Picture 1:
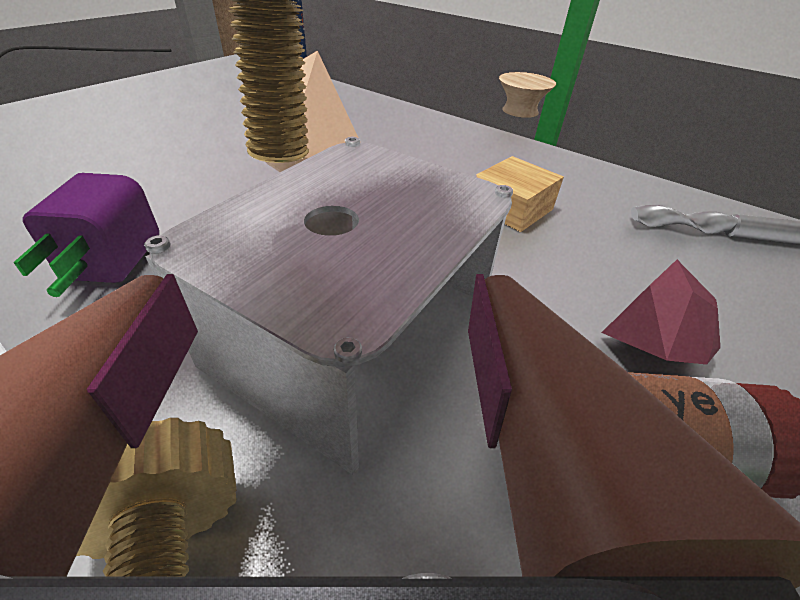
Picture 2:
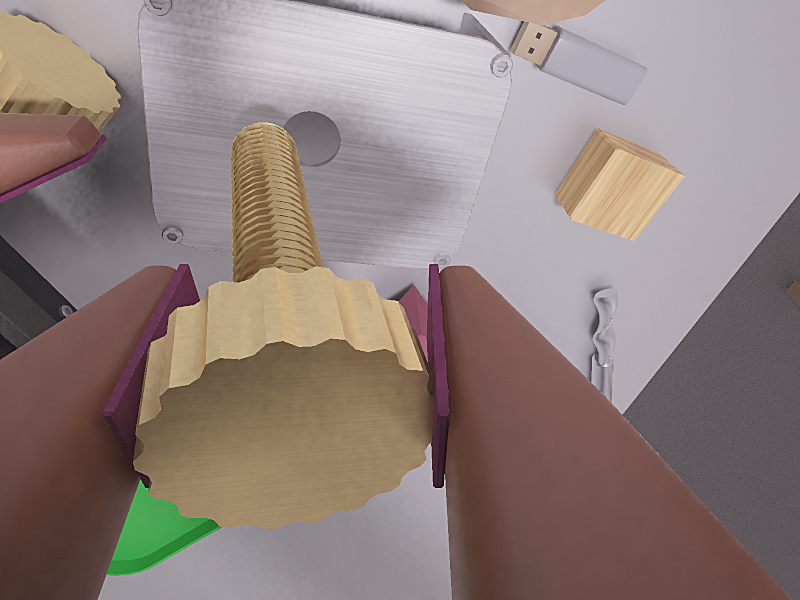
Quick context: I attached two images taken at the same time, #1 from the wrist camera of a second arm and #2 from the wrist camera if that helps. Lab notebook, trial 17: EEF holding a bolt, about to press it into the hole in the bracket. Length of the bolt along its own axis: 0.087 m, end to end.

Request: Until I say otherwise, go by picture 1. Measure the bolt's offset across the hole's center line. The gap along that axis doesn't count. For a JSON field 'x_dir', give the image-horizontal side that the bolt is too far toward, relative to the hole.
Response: left
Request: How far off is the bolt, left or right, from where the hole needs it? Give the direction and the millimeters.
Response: 12.7 mm left
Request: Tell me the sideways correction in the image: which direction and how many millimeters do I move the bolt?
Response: Right, 12.7 mm
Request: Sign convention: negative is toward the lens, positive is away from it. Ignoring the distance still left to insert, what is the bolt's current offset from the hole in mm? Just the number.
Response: -4.3
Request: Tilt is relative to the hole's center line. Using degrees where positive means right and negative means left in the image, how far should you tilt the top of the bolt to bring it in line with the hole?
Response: -4°
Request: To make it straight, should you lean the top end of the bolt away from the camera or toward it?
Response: toward
